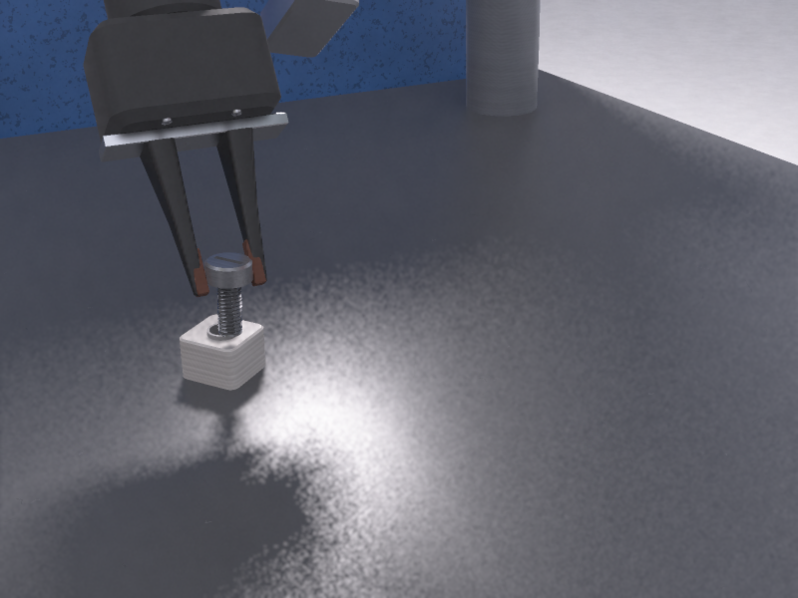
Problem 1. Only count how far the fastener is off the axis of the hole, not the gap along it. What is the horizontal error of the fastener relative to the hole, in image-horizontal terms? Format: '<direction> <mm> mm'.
right 3.7 mm

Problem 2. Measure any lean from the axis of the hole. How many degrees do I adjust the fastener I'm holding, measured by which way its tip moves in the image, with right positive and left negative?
3°

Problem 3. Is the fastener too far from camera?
No

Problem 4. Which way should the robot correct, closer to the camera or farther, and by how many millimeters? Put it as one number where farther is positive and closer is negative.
+11.8 mm

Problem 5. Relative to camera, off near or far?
Near
